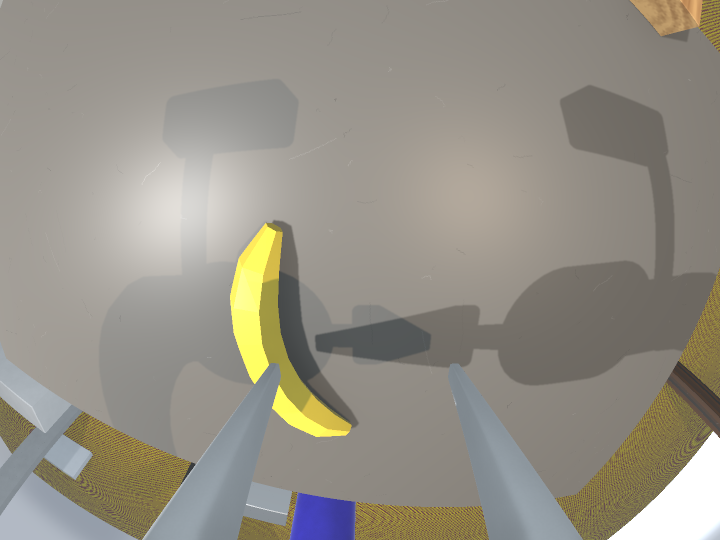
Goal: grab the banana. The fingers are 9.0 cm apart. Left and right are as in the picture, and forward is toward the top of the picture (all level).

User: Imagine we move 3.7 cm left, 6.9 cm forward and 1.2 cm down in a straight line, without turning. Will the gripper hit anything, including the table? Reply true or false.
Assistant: true
